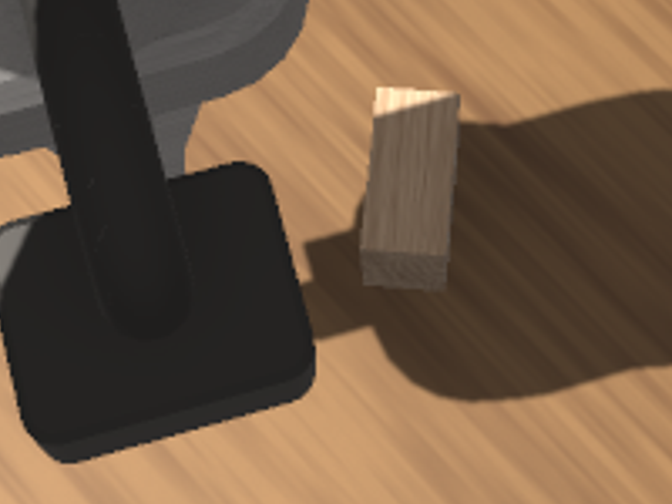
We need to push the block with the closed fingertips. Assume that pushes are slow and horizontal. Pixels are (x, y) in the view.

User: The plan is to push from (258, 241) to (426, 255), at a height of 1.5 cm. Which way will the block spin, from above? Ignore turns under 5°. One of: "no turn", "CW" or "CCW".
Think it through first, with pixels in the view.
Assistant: In the view, it goes mostly right.
The center of mass is at (411, 189).
The push's line passes below the center of mass.
Pushing right, below the center of mass, turns it counterclockwise.
Answer: CCW
